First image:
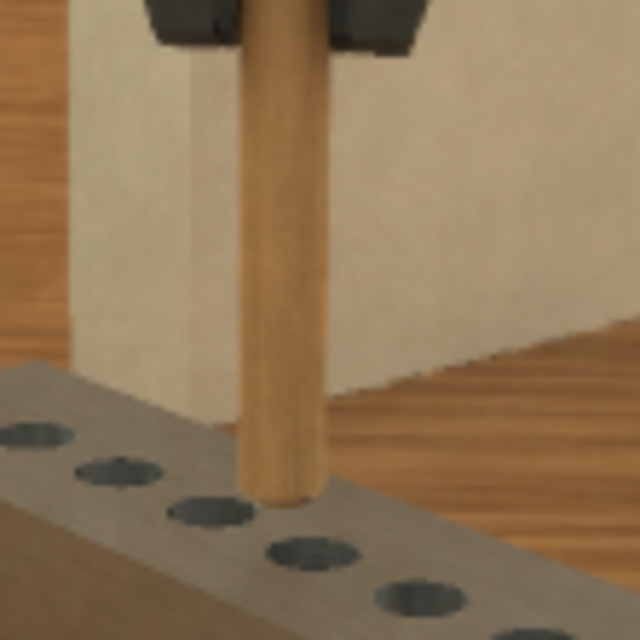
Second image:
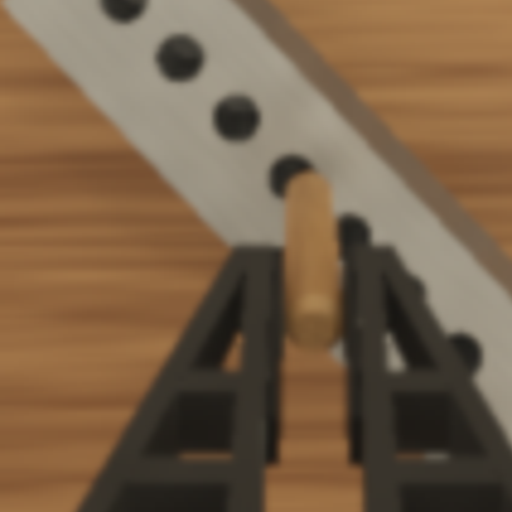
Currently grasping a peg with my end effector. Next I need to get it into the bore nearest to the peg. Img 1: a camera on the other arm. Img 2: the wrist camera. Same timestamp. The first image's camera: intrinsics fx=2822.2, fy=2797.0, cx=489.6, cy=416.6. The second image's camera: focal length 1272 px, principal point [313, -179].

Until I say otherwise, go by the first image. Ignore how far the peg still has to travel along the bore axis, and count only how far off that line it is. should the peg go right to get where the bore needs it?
yes

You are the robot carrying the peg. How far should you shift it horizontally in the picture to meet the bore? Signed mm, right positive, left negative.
+2 mm

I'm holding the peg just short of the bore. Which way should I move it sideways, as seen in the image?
Right.
